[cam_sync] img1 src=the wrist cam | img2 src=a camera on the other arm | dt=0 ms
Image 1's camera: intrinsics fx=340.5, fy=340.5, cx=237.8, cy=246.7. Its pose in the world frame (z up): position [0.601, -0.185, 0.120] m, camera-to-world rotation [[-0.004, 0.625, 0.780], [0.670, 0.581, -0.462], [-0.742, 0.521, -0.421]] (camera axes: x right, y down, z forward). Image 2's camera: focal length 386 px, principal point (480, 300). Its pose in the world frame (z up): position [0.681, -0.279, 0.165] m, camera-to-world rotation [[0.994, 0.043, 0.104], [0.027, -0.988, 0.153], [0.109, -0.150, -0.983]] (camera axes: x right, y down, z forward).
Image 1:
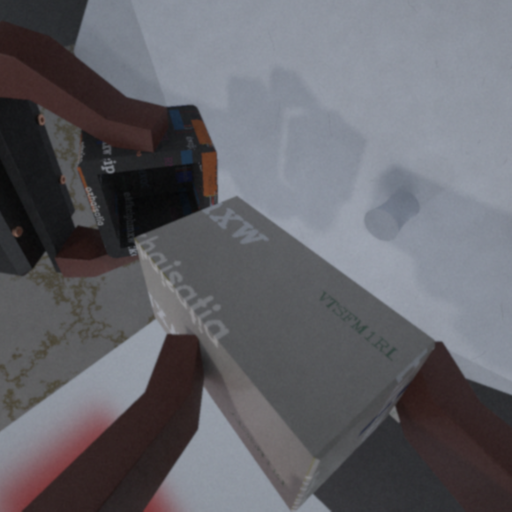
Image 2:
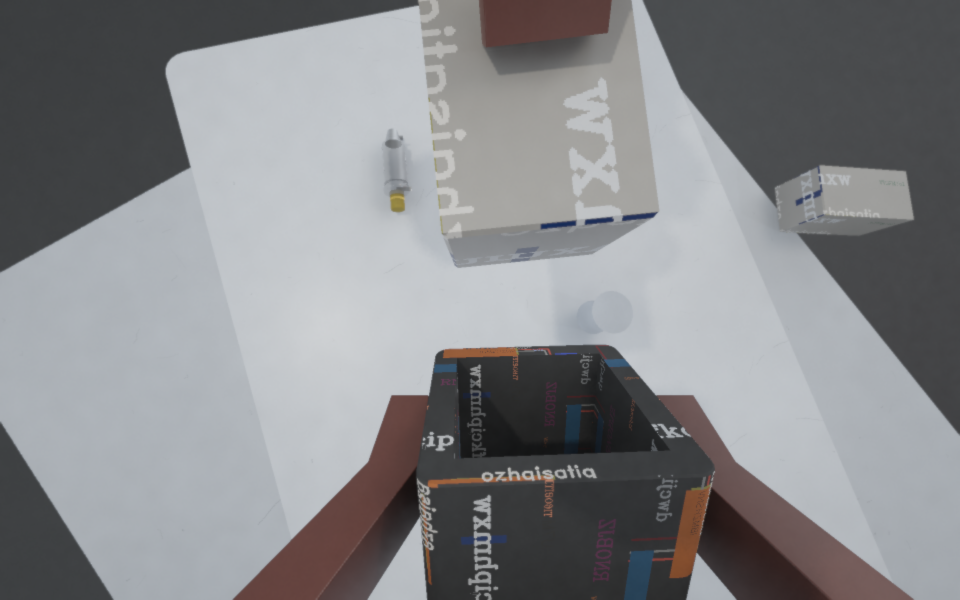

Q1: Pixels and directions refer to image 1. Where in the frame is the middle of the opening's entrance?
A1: (158, 208)
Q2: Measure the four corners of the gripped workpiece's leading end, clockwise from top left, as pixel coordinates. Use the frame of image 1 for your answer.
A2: (136, 237), (233, 197), (234, 270), (155, 312)
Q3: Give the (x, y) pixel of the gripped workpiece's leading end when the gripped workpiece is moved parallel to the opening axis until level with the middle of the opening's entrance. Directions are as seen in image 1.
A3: (180, 203)
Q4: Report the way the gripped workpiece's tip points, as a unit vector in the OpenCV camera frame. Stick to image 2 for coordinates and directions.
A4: [0.10, 0.99, -0.06]
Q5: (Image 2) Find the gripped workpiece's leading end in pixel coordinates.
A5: (535, 248)
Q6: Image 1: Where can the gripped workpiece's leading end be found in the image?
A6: (193, 257)
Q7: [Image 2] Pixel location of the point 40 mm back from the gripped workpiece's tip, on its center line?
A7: (516, 82)
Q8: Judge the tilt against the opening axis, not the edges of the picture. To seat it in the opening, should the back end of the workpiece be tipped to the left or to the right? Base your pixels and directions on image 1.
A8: left
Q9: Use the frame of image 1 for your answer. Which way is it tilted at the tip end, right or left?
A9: left
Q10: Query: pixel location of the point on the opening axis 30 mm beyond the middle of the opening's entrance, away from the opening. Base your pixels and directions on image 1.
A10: (166, 257)
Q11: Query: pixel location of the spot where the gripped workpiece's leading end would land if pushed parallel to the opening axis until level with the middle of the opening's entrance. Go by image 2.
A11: (531, 374)
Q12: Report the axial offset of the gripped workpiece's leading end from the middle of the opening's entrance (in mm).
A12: 32.9 mm
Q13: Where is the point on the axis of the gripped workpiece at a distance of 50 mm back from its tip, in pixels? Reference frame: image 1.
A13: (284, 351)
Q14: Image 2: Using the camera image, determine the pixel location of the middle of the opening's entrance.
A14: (541, 394)
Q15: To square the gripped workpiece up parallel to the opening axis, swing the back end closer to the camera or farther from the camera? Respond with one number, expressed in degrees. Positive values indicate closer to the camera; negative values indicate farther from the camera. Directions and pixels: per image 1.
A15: -4
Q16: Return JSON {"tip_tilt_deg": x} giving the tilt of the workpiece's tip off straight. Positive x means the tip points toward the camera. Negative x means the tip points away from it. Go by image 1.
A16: {"tip_tilt_deg": -4}
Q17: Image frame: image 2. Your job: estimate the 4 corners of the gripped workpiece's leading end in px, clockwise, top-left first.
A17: (447, 238), (652, 218), (591, 254), (458, 268)
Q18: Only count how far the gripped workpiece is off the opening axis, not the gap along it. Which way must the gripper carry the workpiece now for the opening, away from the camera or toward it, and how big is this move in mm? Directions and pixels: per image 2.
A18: Toward the camera, 9.3 mm.
